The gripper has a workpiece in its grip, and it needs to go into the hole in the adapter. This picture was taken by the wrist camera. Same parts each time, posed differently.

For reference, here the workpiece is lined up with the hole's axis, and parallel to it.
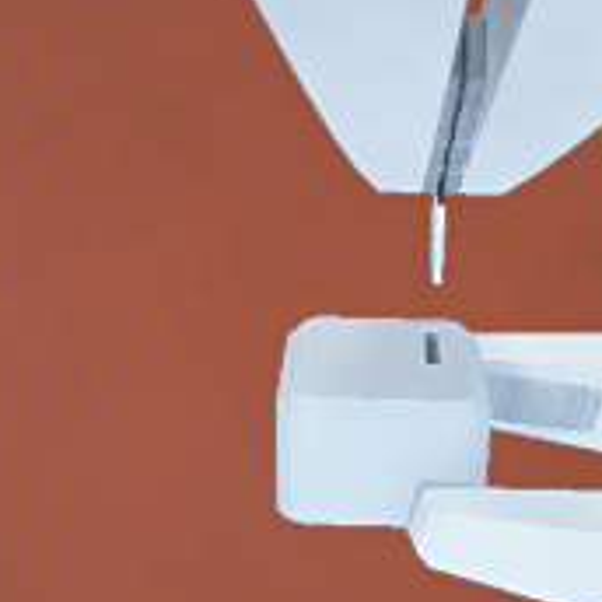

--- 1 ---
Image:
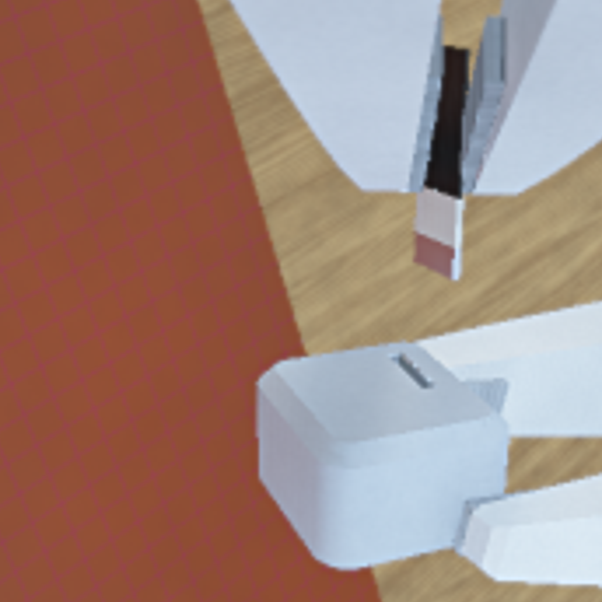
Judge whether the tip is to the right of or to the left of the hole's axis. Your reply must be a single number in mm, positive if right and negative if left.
+2

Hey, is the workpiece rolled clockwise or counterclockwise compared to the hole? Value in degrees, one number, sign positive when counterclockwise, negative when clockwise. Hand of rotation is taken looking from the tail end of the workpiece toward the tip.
+2

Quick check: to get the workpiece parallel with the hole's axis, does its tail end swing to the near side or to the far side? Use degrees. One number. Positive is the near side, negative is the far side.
+7

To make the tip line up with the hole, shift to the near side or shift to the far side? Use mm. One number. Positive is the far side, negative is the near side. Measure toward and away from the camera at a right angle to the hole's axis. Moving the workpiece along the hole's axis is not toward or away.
+3

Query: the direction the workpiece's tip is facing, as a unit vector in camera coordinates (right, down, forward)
[-0.03, 0.96, 0.27]

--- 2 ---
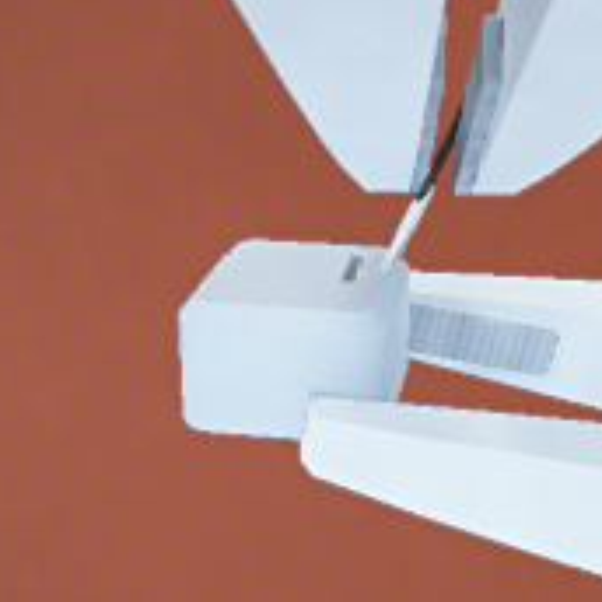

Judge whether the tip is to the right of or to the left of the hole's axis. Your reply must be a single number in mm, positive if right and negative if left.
+5

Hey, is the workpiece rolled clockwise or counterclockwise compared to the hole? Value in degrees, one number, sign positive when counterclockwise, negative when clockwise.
-6

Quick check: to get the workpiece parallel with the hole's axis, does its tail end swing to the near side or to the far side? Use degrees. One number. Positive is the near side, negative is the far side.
-3

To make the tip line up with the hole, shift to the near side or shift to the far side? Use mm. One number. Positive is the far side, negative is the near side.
+2

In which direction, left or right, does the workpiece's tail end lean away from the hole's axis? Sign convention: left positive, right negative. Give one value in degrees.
-23

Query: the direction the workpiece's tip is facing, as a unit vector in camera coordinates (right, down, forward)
[-0.40, 0.83, 0.39]

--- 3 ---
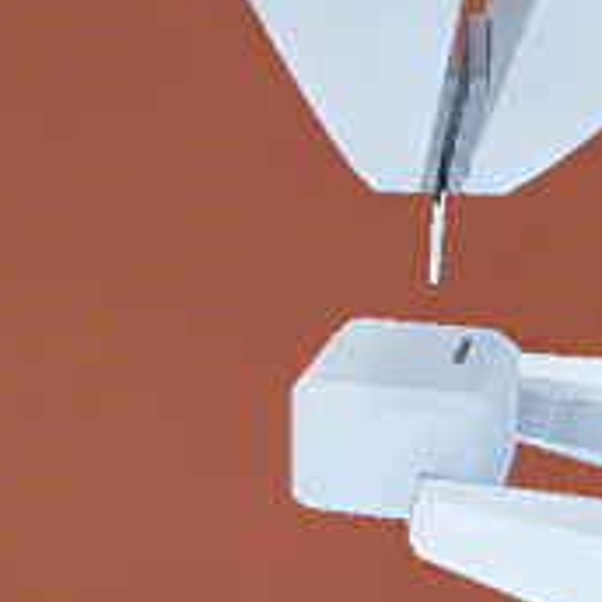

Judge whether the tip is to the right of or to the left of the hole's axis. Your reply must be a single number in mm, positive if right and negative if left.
-4

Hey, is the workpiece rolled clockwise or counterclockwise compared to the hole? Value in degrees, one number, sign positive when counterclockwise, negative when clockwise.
+7

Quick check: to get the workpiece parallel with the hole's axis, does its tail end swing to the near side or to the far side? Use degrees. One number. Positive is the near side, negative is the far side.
-4

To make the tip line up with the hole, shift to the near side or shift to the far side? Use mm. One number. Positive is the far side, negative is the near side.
+1

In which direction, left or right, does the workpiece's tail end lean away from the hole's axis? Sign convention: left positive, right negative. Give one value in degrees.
-1

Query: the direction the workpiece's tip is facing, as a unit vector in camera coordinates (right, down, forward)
[-0.02, 0.92, 0.38]
